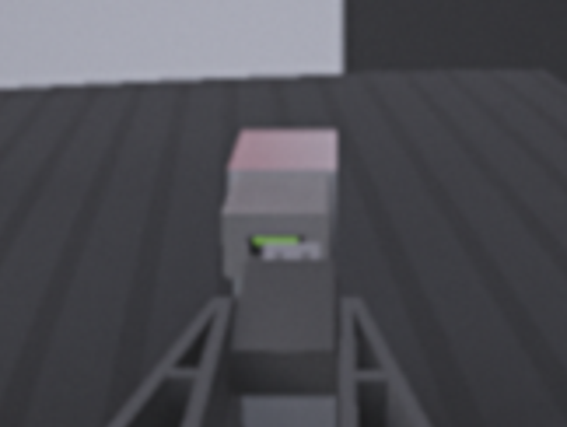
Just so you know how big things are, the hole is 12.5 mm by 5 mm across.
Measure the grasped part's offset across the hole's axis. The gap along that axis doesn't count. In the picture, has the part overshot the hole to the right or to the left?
It has overshot to the right.
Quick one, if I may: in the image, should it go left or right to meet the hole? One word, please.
left
